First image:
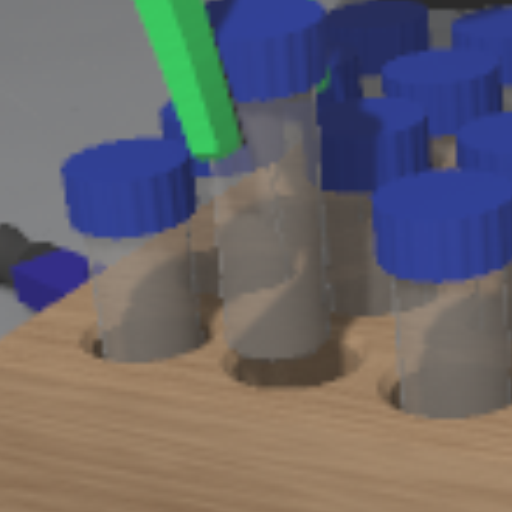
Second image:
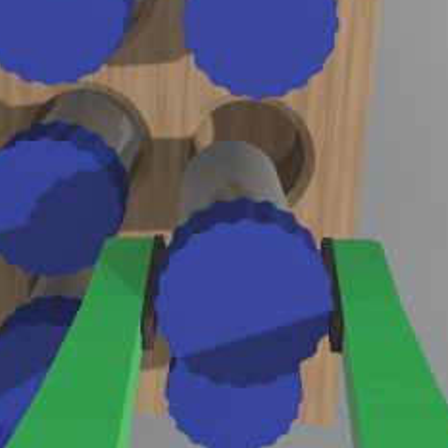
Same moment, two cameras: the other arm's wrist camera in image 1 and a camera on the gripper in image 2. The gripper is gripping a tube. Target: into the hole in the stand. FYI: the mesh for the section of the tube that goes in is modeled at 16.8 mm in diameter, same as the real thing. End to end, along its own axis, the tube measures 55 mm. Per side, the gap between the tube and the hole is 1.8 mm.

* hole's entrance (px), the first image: (295, 355)
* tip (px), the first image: (278, 338)
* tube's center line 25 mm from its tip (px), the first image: (267, 198)
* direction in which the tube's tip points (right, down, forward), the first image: [0.07, 0.86, 0.50]
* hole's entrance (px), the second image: (246, 159)
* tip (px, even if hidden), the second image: (230, 186)
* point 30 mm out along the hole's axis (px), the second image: (246, 220)
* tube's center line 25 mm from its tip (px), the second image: (235, 229)
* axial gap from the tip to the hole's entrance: 1 mm
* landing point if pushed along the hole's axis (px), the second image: (230, 184)
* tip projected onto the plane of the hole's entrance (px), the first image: (278, 344)

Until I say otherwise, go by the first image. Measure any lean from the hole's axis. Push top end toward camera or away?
away

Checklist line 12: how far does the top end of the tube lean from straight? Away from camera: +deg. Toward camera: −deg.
-4.3°

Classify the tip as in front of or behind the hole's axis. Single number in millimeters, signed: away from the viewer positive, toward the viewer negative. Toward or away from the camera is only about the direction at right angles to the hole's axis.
5

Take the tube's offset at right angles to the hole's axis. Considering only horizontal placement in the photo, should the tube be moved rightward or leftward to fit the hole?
It should be moved rightward.

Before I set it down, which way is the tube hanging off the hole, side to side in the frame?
Left
